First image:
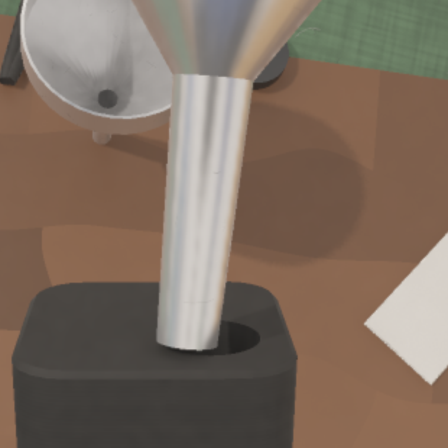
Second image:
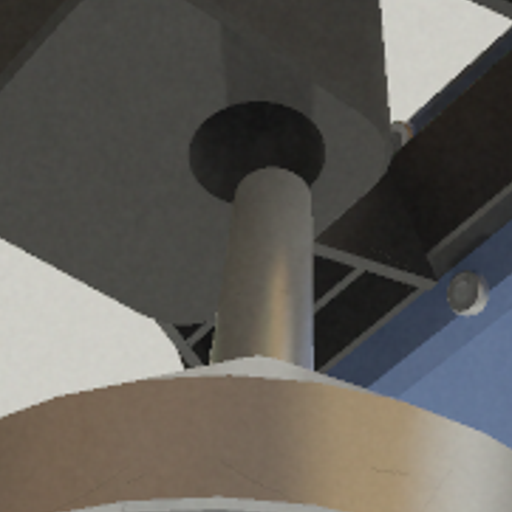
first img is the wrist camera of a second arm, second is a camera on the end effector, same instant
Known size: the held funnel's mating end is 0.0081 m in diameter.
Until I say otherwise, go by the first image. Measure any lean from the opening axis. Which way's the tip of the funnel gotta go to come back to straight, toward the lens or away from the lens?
Away

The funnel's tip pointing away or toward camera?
toward

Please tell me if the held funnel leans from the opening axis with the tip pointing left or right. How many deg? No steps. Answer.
Left, 5°

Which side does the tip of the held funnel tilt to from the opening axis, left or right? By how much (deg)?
Left, 5°

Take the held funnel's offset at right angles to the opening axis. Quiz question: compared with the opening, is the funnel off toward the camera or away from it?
Toward it

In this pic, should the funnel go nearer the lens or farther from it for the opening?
Farther

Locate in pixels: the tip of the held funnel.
(186, 342)

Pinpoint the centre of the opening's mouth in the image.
(208, 336)

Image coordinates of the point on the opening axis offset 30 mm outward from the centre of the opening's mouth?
(213, 50)

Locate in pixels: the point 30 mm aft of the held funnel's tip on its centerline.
(216, 47)

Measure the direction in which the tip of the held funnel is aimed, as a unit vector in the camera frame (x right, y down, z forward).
[-0.08, 0.97, 0.23]

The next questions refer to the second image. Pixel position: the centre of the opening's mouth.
(257, 155)

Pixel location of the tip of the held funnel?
(272, 201)

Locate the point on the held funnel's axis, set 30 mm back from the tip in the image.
(257, 424)

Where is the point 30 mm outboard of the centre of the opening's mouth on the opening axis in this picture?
(264, 429)

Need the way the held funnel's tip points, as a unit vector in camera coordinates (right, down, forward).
[0.07, -0.69, 0.72]

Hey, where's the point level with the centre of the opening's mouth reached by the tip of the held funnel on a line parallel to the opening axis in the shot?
(272, 195)

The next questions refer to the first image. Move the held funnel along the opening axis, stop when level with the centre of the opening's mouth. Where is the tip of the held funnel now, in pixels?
(186, 349)

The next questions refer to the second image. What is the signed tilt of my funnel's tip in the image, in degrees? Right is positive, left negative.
3°

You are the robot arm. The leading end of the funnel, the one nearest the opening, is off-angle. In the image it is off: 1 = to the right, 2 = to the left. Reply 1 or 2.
1
